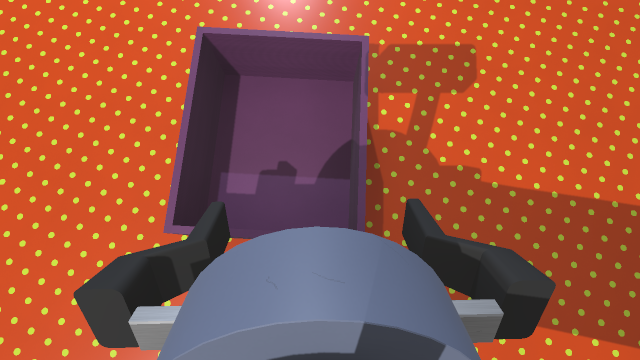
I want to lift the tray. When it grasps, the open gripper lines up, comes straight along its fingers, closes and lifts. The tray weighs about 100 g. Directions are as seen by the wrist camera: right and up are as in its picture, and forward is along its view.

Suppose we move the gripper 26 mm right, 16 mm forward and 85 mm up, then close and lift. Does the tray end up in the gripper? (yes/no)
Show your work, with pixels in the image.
Open fingertips: (288, 49) and (446, 48)
Their height above the table: 66 mm
Way in: clear.
Between the pads: nothing. They close 18 mm short of it.
Answer: no

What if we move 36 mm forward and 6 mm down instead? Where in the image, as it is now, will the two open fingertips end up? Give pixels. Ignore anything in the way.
(246, 223) and (386, 220)

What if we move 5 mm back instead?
(224, 221) and (407, 218)

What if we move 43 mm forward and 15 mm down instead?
(249, 236) and (384, 234)
